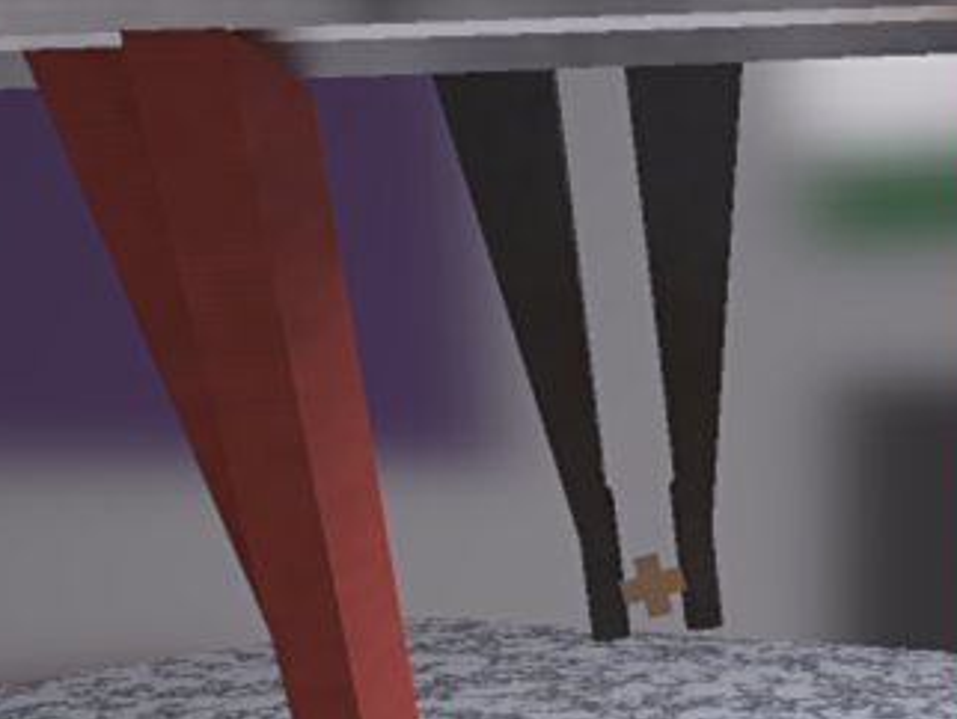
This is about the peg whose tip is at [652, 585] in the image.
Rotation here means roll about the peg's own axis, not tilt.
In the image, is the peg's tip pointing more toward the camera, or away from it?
toward
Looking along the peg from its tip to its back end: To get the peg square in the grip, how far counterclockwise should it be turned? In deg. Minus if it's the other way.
-8
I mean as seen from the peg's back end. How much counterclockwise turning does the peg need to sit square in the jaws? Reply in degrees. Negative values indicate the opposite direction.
8
